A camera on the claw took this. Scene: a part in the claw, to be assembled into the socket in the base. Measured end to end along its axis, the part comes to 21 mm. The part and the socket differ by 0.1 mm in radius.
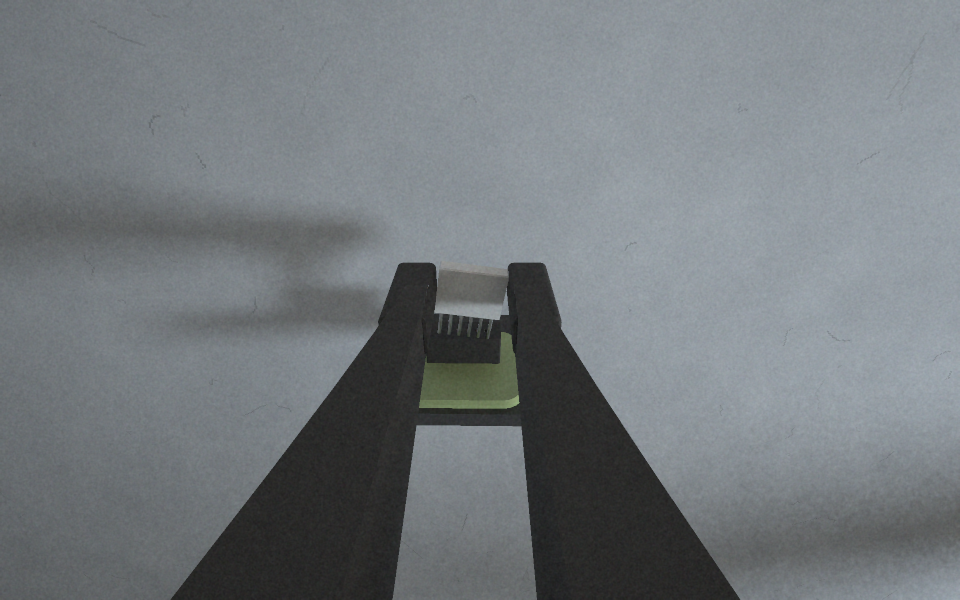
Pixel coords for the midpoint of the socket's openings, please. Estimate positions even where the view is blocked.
(463, 329)
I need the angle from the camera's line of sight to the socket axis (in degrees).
53°
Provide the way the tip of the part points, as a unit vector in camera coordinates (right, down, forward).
[-0.15, 0.78, 0.60]
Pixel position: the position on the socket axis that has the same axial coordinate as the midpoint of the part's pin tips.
(463, 326)
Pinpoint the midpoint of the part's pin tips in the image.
(463, 335)
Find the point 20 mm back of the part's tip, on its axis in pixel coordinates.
(473, 272)
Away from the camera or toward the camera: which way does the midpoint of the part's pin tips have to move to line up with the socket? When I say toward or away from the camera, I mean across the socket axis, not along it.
away
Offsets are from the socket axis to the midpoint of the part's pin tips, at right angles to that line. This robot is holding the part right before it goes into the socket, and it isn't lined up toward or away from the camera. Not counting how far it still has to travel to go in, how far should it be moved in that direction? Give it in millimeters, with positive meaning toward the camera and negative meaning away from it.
-3.6 mm
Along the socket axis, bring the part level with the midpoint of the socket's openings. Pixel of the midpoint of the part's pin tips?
(463, 338)
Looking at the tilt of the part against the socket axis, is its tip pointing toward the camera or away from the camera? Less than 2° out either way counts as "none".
away
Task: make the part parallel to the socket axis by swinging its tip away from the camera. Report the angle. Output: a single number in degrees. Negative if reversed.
-5
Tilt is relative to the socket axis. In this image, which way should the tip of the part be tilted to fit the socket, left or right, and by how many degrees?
Right, 7 degrees
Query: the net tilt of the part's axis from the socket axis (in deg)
9°
